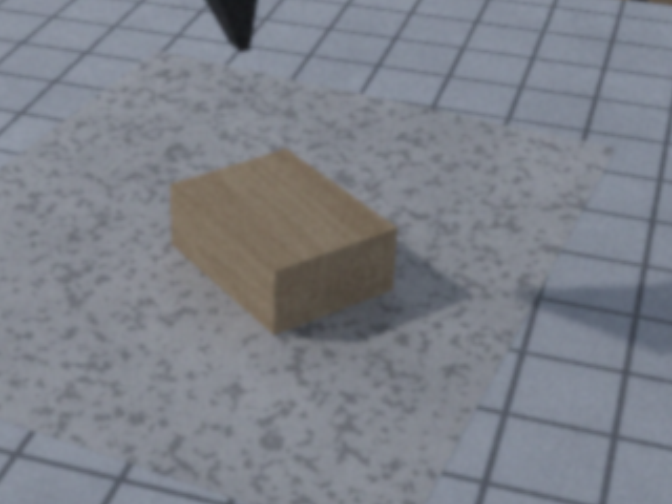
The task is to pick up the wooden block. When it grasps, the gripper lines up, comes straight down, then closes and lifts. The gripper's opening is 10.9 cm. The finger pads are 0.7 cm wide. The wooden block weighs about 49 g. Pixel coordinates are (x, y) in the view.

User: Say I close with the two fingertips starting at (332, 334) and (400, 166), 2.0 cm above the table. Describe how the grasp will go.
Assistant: It slips out as the fingers close.
